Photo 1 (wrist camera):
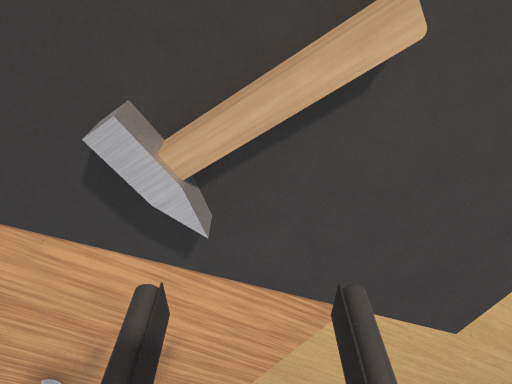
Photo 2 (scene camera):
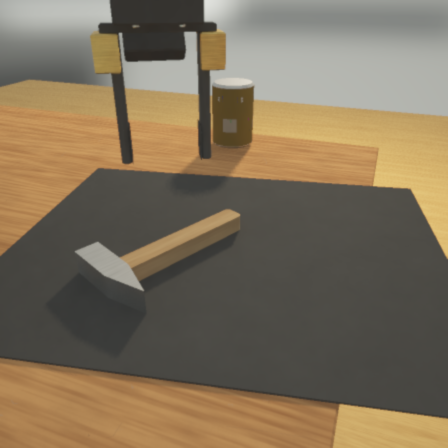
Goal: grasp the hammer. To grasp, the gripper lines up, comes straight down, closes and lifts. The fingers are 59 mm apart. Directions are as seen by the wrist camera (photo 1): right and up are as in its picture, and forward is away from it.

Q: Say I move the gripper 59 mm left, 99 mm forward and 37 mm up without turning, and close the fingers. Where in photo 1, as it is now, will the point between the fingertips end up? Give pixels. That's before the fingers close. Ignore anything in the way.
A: [164, 193]

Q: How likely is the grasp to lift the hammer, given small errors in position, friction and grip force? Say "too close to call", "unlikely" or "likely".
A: likely
